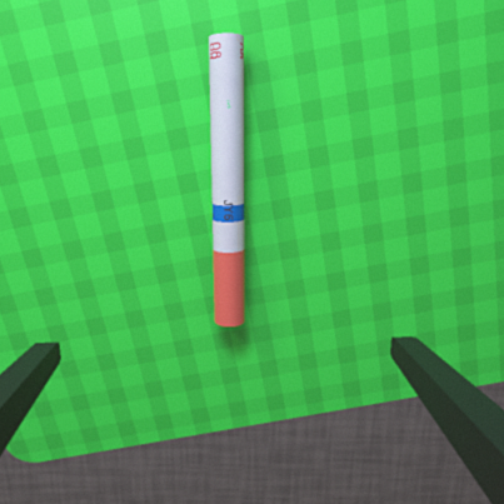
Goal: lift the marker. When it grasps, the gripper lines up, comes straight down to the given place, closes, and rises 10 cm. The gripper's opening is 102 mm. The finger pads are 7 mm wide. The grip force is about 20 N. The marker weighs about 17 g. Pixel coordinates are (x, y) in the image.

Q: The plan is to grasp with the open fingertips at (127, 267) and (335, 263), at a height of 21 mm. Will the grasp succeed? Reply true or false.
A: false
